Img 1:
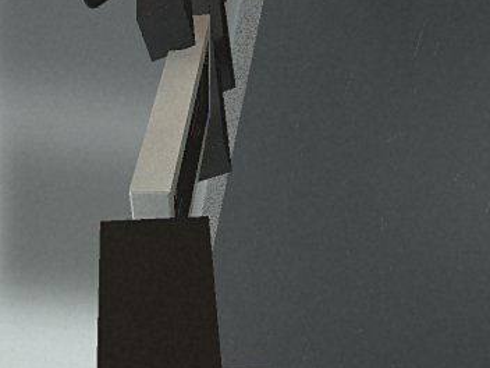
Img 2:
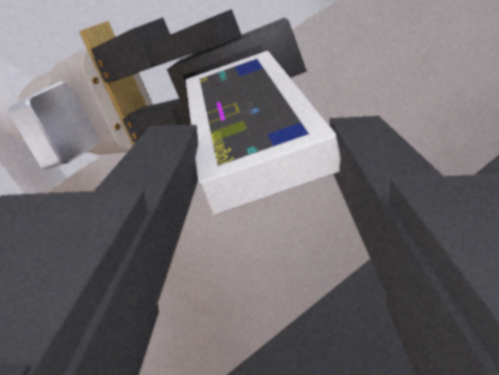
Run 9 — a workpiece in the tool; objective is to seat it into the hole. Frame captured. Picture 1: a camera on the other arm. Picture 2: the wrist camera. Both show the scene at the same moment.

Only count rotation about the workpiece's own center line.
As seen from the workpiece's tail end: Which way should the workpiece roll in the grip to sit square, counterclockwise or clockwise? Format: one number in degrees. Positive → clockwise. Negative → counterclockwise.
14
